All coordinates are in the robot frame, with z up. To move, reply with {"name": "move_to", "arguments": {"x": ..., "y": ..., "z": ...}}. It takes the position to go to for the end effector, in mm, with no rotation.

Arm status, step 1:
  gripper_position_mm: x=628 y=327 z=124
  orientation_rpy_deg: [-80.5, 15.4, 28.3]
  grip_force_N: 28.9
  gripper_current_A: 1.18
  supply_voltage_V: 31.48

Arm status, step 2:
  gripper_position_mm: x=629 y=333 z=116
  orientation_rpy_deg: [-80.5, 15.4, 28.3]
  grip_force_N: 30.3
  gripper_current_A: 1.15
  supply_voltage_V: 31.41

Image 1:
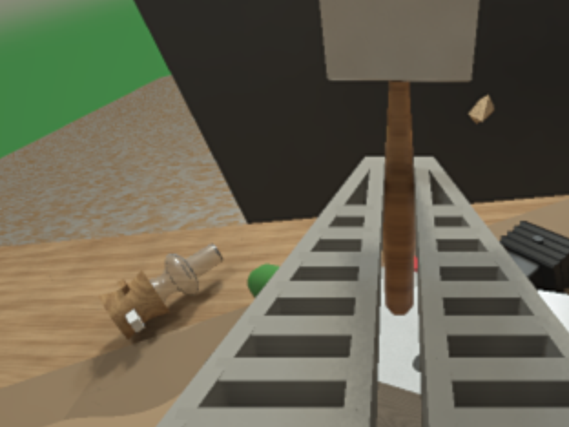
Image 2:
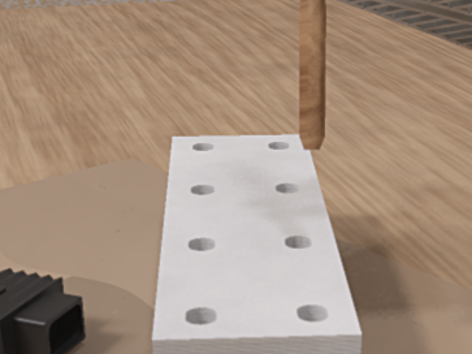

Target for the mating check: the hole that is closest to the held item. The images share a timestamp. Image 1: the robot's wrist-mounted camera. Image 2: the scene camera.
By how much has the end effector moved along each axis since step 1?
x=1 y=6 z=-8

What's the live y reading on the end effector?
333 mm
